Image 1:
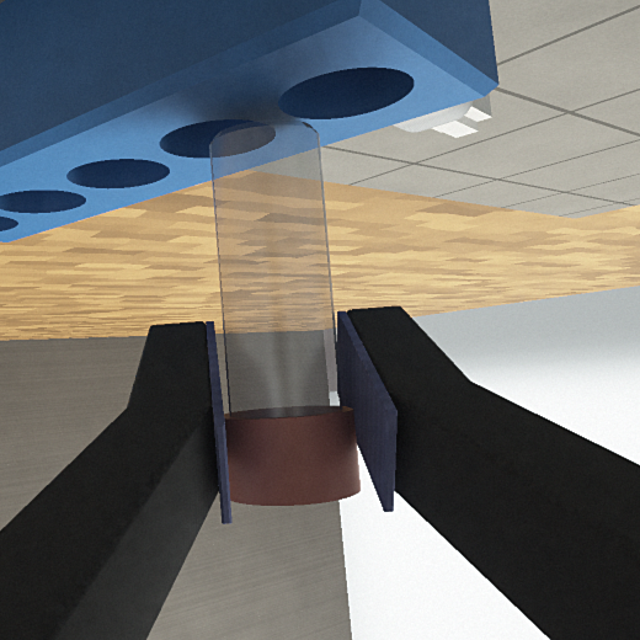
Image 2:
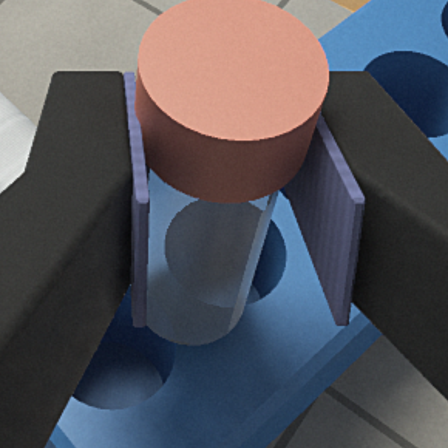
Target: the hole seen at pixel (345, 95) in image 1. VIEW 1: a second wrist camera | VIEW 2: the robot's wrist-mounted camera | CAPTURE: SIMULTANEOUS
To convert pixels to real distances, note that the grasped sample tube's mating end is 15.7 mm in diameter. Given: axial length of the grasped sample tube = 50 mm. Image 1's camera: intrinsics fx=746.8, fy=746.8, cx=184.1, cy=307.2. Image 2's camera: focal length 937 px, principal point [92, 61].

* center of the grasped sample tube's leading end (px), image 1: [263, 135]
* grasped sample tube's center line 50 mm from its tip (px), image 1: [291, 488]
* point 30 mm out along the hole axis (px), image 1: [367, 316]
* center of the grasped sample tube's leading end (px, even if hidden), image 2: [187, 294]
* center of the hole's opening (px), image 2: [111, 343]
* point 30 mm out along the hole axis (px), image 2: [116, 242]
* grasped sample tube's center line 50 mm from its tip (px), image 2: [232, 65]
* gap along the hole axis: 3 mm
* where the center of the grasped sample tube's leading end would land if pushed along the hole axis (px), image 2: [186, 302]
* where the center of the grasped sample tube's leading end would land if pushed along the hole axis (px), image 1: [261, 118]

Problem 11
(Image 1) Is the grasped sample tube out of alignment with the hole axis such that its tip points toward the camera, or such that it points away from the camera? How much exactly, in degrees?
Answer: toward, 1.9°

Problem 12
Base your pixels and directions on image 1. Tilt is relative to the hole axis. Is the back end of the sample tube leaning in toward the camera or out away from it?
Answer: away

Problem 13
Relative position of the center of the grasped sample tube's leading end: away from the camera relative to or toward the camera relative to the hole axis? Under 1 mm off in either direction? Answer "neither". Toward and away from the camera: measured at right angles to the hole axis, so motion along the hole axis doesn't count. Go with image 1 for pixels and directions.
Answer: away

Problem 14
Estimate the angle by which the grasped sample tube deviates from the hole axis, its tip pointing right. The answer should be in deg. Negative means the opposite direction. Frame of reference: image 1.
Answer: +0.6
